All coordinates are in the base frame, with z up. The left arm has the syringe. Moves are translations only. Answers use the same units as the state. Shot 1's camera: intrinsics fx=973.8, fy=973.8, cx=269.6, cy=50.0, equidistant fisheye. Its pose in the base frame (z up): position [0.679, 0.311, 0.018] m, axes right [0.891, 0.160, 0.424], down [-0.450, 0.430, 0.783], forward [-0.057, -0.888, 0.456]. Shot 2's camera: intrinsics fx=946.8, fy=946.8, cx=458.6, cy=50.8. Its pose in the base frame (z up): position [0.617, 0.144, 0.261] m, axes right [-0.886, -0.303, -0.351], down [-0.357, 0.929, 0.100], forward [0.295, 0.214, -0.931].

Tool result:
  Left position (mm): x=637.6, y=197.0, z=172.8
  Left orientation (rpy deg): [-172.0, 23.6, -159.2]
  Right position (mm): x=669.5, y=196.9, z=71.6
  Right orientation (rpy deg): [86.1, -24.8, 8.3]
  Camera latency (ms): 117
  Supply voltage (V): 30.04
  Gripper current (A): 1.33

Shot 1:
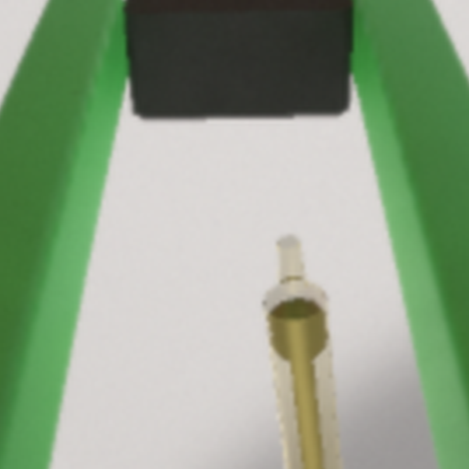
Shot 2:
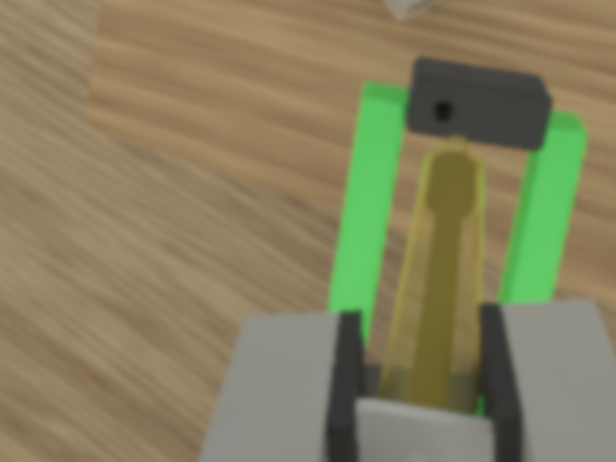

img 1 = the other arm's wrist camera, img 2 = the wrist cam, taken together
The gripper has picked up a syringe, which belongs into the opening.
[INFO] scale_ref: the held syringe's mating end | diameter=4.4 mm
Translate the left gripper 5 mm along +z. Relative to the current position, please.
x=0.0, y=0.0, z=5.0
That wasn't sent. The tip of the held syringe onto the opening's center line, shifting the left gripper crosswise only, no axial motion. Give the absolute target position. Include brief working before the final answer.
Now at x=637.6, y=197.0, z=172.8
Move by x=0.6, y=2.4, z=0.3
x: 637.6 + 0.6 = 638.2
y: 197.0 + 2.4 = 199.4
z: 172.8 + 0.3 = 173.1
Answer: x=638.2, y=199.4, z=173.1
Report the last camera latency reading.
117 ms
